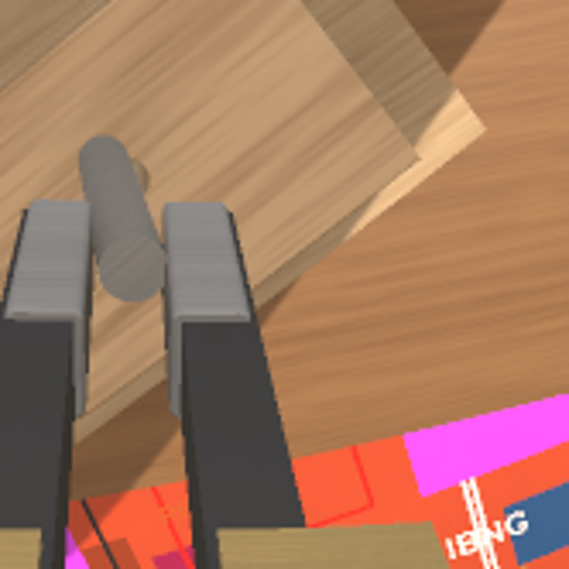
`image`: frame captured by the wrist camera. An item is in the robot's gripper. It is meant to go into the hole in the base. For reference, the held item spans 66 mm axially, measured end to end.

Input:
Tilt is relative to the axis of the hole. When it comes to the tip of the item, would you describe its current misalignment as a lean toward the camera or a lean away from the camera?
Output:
Away

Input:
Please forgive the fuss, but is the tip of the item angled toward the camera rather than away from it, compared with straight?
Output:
No

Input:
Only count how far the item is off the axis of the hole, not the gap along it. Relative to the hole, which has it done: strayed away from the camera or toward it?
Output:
toward

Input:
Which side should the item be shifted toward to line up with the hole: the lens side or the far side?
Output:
the far side

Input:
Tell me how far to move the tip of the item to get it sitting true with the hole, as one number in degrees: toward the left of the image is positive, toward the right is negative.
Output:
-3.6°

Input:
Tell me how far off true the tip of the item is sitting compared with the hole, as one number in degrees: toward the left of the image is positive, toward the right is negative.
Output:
3.6°
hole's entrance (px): x=124, y=180
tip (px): x=103, y=160
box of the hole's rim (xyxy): [98, 156, 149, 204]
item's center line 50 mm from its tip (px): x=124, y=235
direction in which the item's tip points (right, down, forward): [-0.22, -0.20, 0.95]
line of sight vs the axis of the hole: 18.3°
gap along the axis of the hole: 0.007 m
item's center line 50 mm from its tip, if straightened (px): x=105, y=254
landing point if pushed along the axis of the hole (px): x=103, y=149
